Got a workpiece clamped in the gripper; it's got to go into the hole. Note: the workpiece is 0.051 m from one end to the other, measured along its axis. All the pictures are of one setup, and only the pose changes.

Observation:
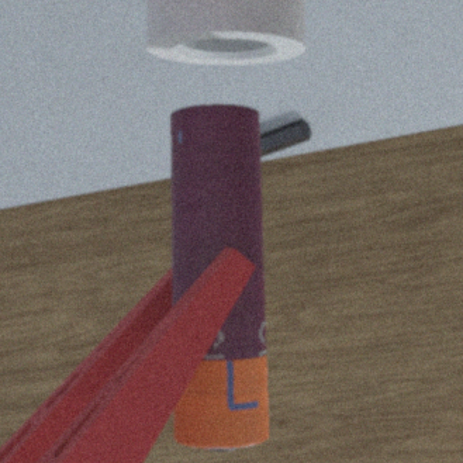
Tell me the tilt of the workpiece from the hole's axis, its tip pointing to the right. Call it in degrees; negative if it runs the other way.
-1

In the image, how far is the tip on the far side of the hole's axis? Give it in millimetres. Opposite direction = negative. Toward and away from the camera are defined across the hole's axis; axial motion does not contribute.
-3.2

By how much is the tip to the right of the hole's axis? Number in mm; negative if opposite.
-1.7
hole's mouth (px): (225, 49)
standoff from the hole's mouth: 10.8 mm

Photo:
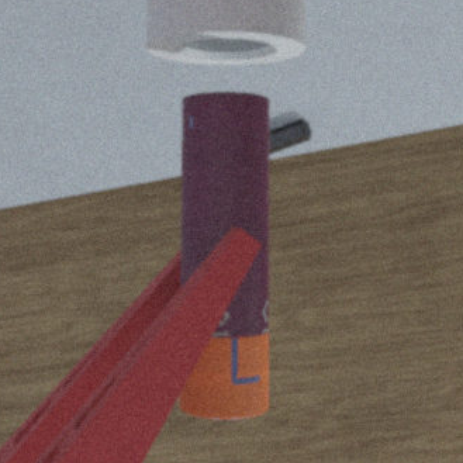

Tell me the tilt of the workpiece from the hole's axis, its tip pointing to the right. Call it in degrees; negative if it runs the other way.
0

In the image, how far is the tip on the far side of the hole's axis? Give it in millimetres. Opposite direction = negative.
0.0

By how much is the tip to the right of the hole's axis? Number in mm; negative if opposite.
0.0
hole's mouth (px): (225, 49)
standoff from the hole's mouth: 7.9 mm

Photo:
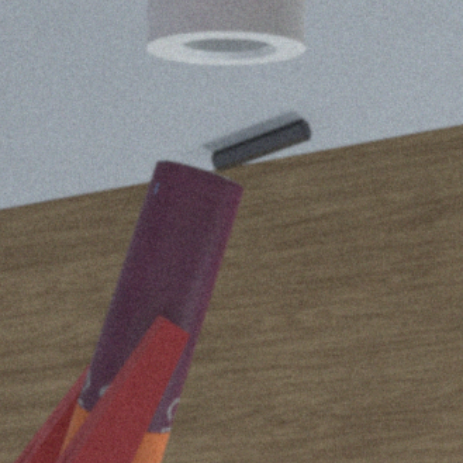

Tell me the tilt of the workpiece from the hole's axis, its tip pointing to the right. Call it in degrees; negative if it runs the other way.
17

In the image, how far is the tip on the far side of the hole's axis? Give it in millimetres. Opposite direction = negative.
-5.8

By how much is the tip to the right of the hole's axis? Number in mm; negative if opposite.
-3.9
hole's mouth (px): (225, 49)
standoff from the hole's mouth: 20.8 mm

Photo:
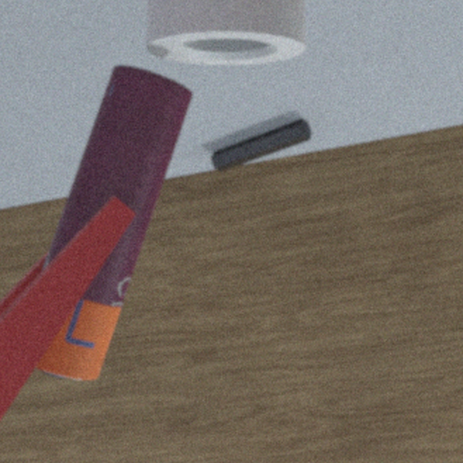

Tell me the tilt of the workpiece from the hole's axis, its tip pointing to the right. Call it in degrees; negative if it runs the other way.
18

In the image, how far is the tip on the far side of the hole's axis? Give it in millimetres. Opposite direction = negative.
4.9

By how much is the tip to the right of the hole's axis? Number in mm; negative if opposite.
-12.0
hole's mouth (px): (225, 49)
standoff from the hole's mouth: 4.3 mm
